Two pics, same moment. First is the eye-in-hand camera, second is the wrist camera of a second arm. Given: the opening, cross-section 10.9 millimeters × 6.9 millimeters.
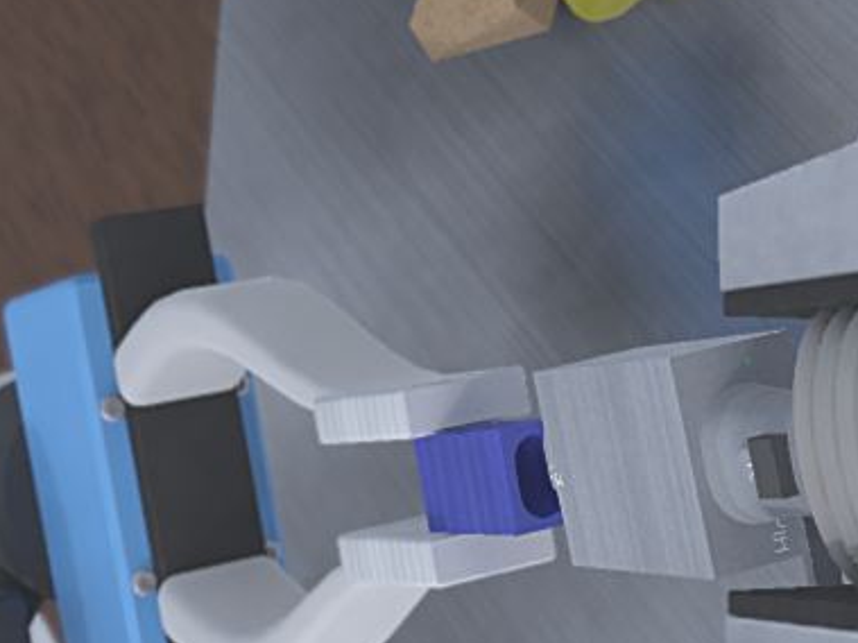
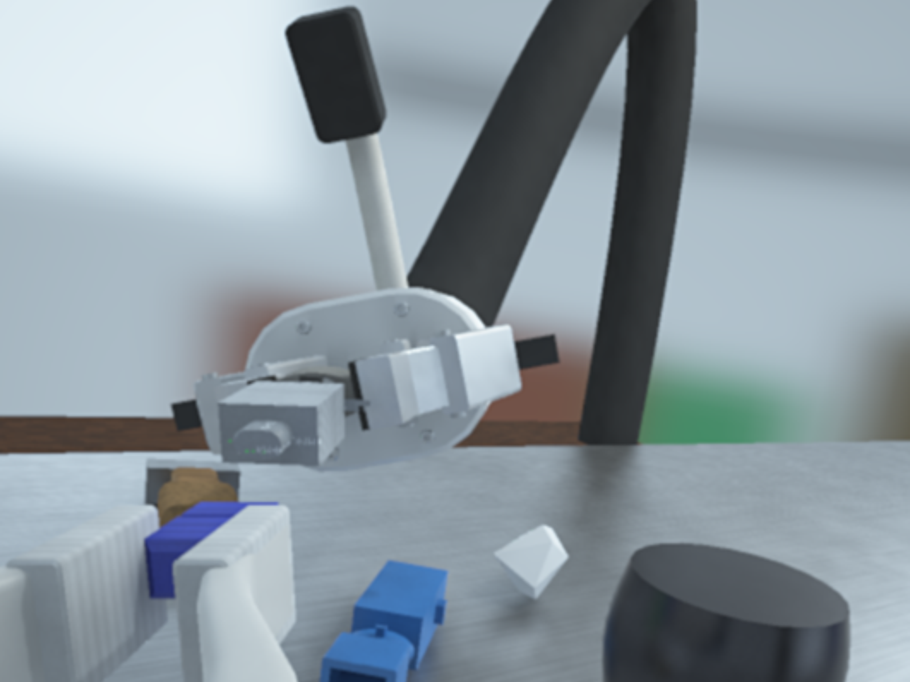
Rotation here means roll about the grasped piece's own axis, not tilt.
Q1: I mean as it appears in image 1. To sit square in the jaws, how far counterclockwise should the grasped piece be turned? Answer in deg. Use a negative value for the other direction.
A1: -12
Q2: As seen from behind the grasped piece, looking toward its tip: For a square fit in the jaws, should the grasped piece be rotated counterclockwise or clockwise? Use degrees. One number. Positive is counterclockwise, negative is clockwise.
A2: -12
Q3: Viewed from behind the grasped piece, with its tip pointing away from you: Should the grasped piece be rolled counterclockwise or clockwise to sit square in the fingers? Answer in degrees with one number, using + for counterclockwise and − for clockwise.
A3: -12
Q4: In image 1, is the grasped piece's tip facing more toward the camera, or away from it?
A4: away
